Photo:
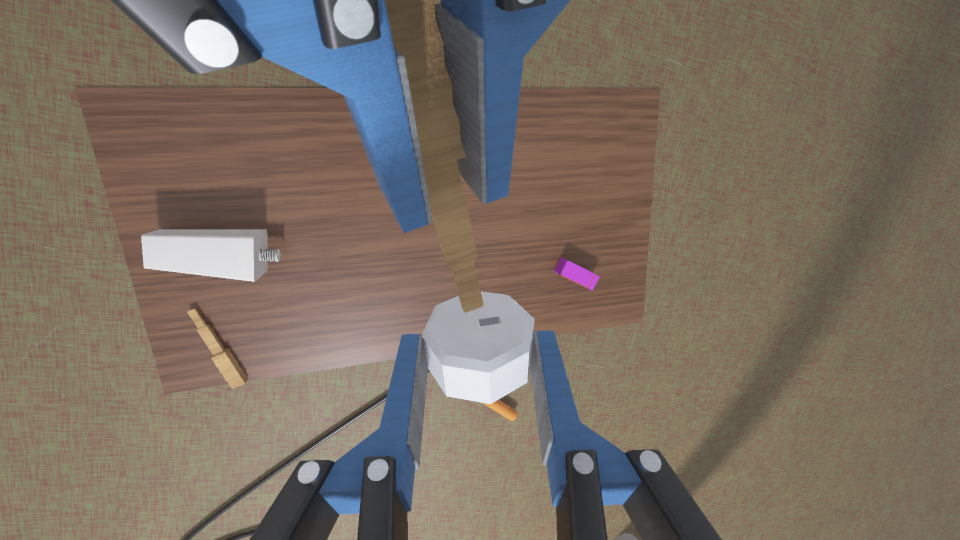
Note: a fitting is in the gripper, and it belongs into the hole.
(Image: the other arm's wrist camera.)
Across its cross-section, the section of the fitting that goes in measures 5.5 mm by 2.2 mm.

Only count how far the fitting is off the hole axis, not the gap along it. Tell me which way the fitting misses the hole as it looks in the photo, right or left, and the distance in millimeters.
Left, 4 millimeters
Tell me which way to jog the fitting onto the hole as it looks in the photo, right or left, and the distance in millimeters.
Right, 4 millimeters
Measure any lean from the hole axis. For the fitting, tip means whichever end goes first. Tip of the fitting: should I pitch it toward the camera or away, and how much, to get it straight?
Away, 3.8°
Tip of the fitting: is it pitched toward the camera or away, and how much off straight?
Toward, 3.8°
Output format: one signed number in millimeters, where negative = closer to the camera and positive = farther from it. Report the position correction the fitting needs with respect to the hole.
9
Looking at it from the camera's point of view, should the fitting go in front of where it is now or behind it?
behind
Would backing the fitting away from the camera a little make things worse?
No
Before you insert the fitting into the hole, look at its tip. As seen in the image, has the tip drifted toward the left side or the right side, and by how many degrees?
The right side, 8.6 degrees
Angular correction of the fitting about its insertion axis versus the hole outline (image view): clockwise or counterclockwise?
clockwise
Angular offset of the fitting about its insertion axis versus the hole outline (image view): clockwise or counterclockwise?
counterclockwise
